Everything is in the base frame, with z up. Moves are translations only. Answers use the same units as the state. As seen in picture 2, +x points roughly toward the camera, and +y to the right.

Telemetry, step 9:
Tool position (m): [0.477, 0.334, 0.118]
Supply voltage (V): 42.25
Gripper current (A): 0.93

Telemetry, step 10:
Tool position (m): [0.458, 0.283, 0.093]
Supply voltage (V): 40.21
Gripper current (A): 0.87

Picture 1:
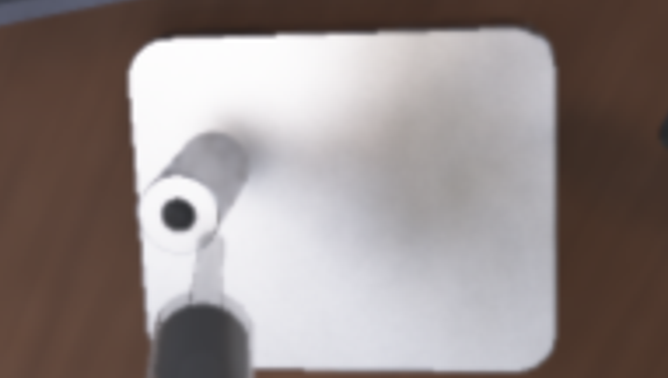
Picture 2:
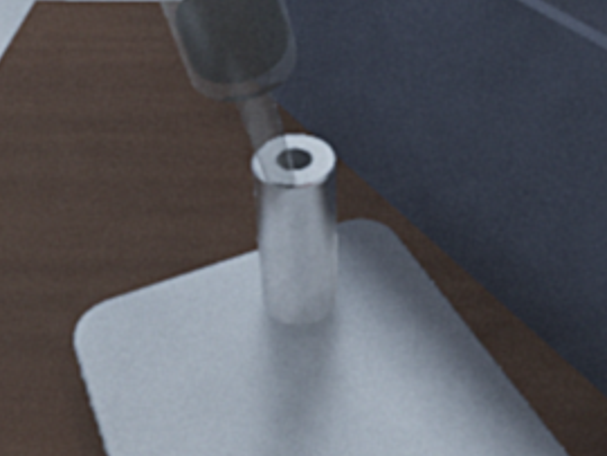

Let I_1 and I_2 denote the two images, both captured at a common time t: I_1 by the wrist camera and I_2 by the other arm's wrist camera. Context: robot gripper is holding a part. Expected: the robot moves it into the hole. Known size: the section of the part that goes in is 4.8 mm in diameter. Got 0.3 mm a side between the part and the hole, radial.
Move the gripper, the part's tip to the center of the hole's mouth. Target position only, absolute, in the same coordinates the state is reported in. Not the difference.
[0.452, 0.285, 0.092]

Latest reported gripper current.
0.87 A

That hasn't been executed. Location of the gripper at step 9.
[0.477, 0.334, 0.118]

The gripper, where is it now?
[0.458, 0.283, 0.093]
